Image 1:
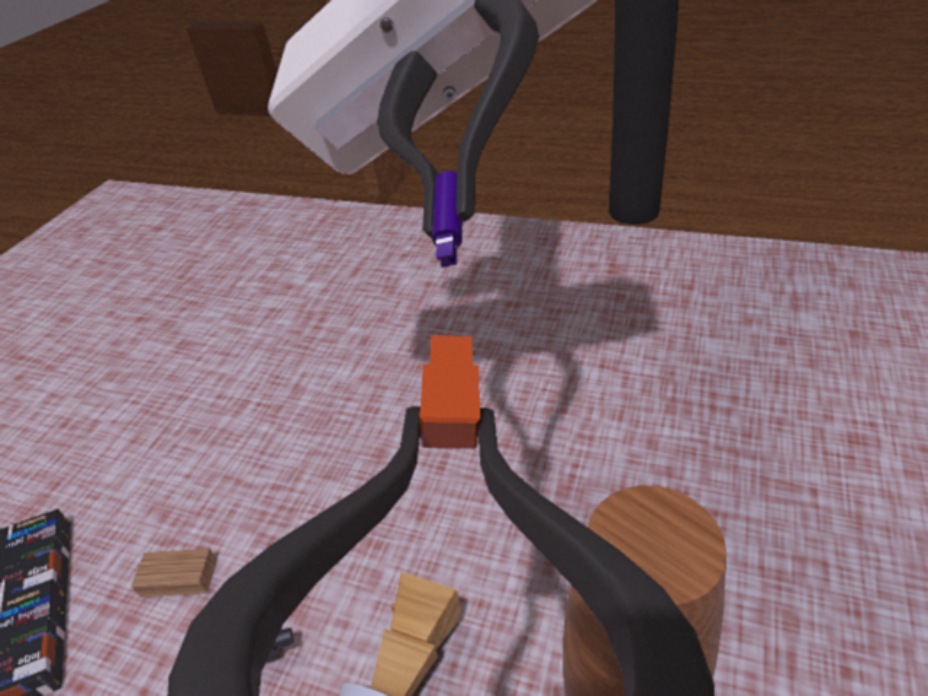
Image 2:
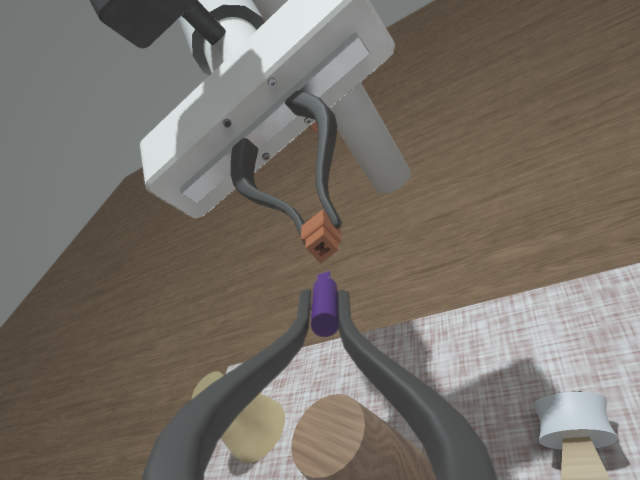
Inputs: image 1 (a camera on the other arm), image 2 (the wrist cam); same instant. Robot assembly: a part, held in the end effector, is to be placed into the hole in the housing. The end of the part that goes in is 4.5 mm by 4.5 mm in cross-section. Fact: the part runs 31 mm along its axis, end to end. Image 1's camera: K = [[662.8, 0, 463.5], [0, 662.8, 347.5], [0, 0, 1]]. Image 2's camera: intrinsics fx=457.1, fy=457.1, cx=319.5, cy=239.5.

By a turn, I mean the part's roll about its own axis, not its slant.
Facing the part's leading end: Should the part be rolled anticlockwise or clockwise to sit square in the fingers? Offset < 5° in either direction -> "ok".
Anticlockwise
